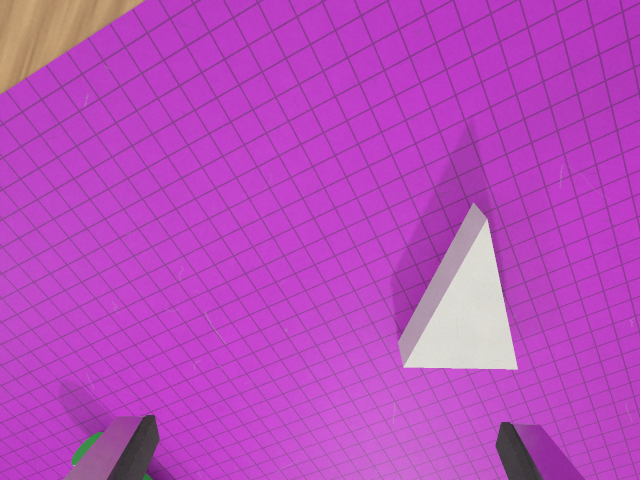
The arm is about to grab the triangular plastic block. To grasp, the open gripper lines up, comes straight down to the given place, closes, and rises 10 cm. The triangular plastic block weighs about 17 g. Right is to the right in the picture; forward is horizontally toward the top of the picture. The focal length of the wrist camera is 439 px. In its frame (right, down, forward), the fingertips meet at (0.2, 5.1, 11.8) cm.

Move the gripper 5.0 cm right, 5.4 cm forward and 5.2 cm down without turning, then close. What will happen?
The fingers miss it, and close on air.

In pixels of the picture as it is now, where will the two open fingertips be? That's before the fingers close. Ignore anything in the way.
(344, 176) and (631, 179)

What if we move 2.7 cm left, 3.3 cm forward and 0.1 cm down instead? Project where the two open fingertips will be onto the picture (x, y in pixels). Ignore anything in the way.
(26, 324) and (405, 330)

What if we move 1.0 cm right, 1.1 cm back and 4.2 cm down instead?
(229, 355) and (479, 359)

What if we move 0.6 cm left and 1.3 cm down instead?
(151, 391) and (460, 397)

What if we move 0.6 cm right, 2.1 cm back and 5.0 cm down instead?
(226, 363) and (459, 367)

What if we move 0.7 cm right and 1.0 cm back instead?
(187, 452) and (515, 459)
